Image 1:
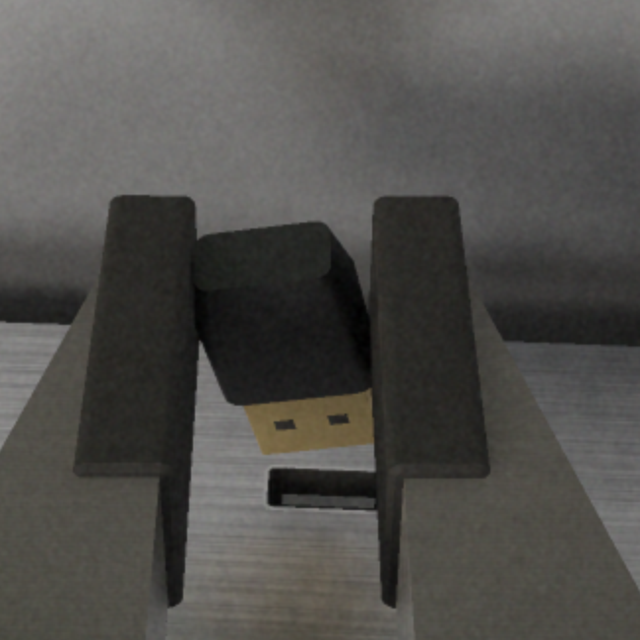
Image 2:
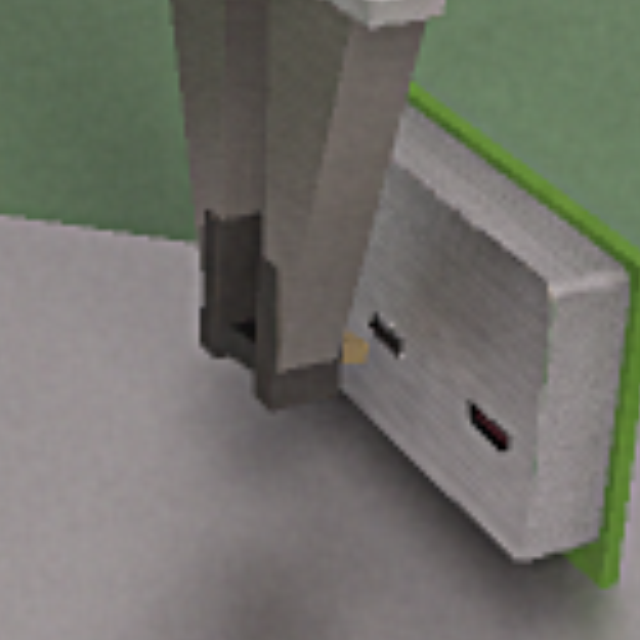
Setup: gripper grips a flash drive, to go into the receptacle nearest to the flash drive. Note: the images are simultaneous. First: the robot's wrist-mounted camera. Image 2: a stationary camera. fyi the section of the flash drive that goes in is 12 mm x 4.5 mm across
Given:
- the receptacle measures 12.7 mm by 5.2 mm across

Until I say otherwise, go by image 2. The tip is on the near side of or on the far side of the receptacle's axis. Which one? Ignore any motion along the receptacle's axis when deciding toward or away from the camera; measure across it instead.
Near side

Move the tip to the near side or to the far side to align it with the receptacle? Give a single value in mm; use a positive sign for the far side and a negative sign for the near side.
1

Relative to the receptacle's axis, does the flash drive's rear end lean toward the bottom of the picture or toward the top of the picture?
Up

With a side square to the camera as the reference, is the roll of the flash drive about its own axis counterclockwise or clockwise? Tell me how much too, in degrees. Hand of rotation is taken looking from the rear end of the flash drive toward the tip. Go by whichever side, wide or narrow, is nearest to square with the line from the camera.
Unclear from this view: probably between 38.0 degrees clockwise and 4.0 degrees counterclockwise. A closer look or another angle would help.

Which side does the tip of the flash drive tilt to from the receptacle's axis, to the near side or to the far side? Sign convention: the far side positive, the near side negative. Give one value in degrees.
15.6

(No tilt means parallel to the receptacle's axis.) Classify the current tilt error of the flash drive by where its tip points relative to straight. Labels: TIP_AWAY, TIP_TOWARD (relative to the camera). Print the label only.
TIP_AWAY
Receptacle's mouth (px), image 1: (328, 489)
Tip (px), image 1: (320, 430)
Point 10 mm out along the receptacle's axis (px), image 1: (330, 423)
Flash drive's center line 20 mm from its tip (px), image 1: (284, 323)
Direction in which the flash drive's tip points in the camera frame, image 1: [0.18, 0.63, 0.76]
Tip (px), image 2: (349, 341)
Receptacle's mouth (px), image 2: (385, 334)
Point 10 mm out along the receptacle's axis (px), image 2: (346, 342)
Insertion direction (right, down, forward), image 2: [0.91, -0.10, 0.39]
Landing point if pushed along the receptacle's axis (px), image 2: (388, 333)
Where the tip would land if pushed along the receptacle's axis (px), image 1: (319, 494)
